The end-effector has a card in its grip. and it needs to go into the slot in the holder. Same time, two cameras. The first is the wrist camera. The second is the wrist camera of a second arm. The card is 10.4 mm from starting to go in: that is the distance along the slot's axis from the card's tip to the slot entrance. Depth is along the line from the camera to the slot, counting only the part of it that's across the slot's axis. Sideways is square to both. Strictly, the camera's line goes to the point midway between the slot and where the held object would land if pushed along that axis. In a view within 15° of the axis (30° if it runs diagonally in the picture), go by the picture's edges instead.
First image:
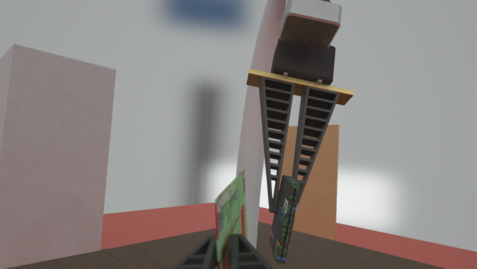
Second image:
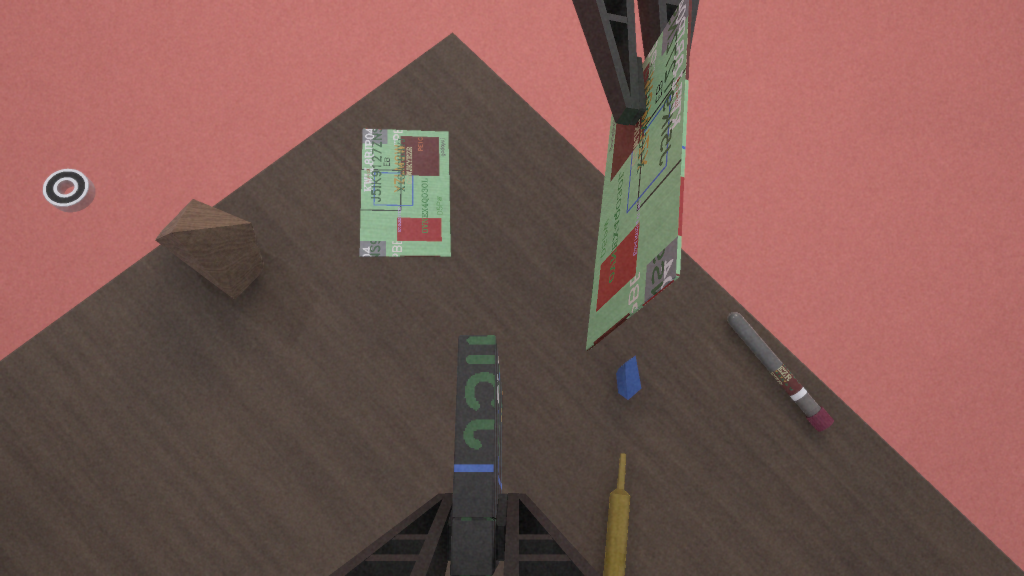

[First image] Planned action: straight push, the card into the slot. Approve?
Not yet. Swing the card's tail end 9° right, pivoting on its leading end. Twist it 14° clockwise, as seen from its tail end. Shift the card 25 mm right and 25 mm away from the camera. Then guide it straight in.
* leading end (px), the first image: (245, 206)
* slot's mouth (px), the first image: (288, 223)
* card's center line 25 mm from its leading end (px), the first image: (240, 217)
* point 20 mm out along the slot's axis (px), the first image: (293, 232)
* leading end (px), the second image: (625, 319)
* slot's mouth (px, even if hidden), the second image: (484, 368)
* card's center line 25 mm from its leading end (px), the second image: (632, 232)
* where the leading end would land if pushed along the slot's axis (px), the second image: (628, 360)
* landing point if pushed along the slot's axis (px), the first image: (245, 203)
